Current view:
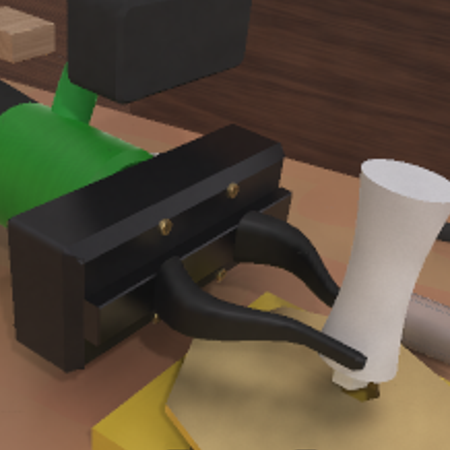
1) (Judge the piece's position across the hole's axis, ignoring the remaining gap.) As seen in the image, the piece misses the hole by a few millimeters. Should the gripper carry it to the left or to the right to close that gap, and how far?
To the right, 4.0 mm
